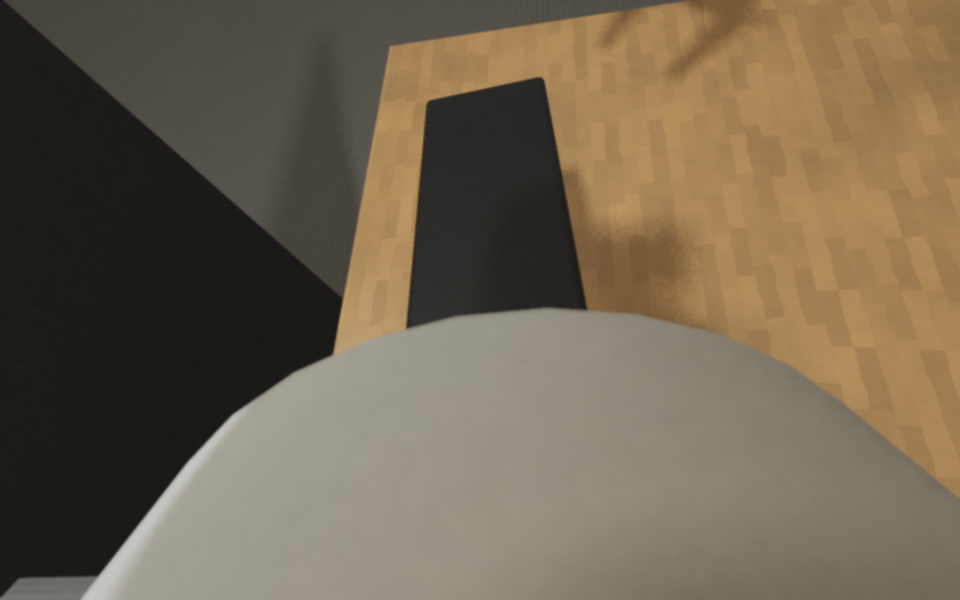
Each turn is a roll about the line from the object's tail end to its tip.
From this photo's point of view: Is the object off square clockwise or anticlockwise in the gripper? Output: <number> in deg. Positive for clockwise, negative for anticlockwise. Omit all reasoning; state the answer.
-12
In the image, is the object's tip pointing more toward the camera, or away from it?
Away
